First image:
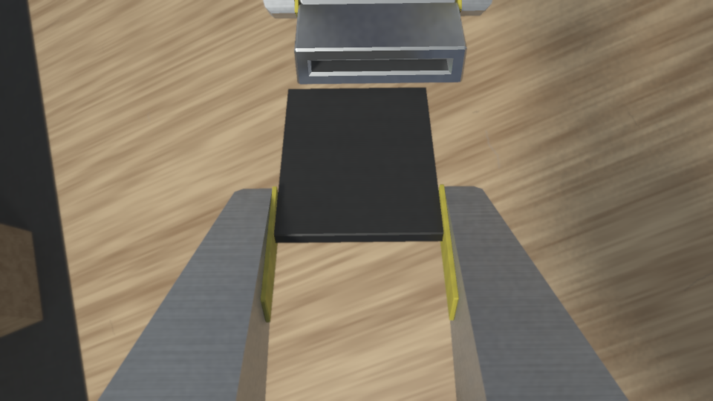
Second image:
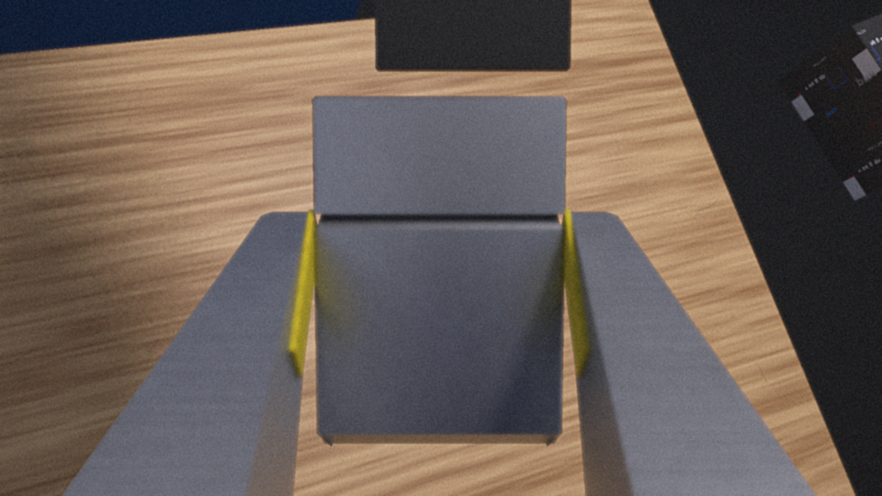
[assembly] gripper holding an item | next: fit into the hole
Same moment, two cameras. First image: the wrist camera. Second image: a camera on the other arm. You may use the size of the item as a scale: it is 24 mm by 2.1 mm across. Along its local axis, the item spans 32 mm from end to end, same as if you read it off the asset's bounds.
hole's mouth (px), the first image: (380, 67)
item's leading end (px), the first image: (357, 91)
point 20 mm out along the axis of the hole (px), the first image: (384, 147)
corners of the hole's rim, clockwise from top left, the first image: (310, 62), (450, 60), (448, 72), (311, 73)
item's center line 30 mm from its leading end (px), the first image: (358, 227)
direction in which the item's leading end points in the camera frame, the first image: [-0.01, -0.76, 0.65]
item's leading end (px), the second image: (472, 70)
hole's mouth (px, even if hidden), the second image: (439, 99)
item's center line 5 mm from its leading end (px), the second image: (472, 29)
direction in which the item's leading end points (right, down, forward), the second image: [0.00, 1.00, 0.08]
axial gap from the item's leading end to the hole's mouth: 3.7 mm
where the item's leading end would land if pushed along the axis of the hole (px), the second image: (472, 101)
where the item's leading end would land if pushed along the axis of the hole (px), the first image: (356, 78)

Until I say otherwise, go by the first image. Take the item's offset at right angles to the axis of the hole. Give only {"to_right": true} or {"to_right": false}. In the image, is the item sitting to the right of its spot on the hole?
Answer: {"to_right": false}

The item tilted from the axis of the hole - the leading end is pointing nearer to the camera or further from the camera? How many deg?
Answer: 0°

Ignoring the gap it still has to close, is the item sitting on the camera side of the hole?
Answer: No

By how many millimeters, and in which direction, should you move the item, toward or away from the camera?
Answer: 2.3 mm toward the camera
